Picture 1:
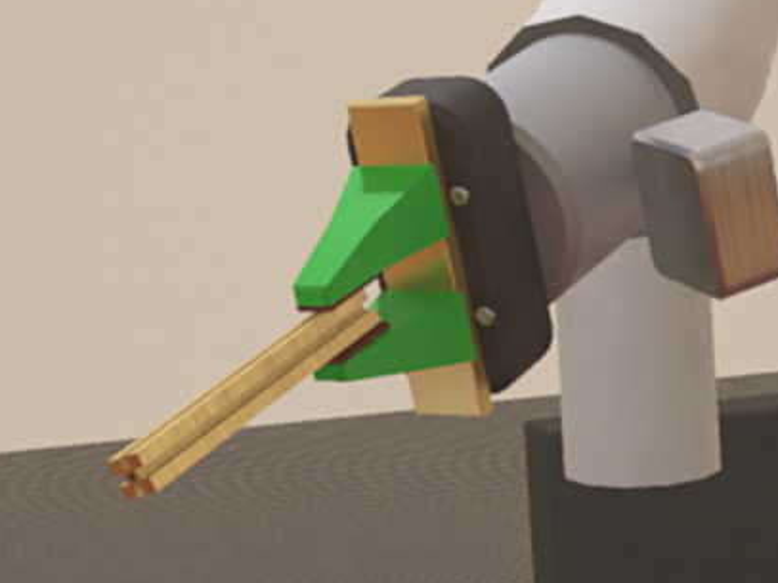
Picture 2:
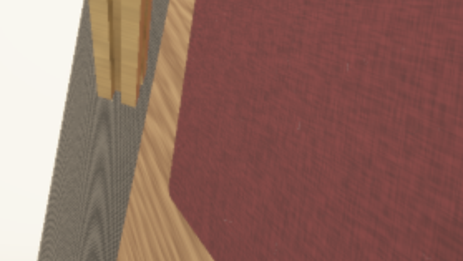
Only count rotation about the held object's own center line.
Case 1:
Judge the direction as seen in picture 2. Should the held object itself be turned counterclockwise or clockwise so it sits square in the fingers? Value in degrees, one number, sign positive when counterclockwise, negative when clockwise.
+17

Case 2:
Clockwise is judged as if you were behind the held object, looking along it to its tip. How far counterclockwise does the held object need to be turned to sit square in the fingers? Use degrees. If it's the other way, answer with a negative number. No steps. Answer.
+17

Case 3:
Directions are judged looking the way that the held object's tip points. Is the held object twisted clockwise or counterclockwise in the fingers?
Clockwise

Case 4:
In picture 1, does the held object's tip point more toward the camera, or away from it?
Toward
